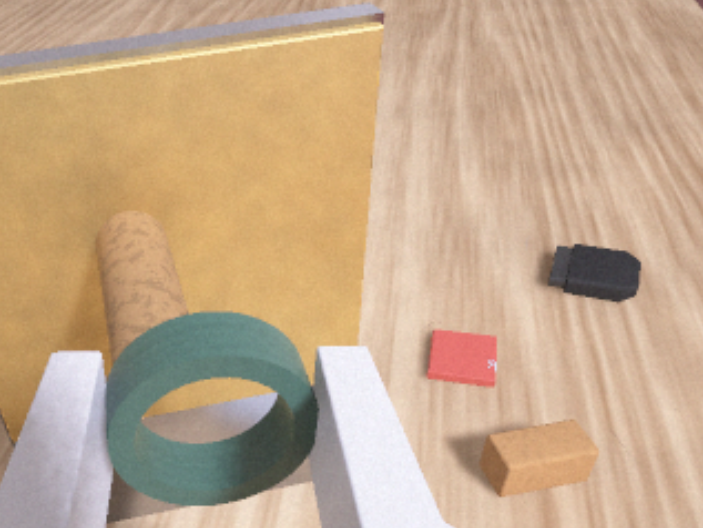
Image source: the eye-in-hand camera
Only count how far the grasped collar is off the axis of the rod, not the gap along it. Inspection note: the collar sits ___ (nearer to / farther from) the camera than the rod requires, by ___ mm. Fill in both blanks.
Nearer to, 6.5 mm
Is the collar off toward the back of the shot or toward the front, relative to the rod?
Toward the front
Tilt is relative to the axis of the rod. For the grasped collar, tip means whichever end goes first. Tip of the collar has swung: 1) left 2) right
2
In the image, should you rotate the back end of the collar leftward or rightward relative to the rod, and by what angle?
Rightward, 3°
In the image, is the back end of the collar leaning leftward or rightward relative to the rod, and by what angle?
Leftward, 3°
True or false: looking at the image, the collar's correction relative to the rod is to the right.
False
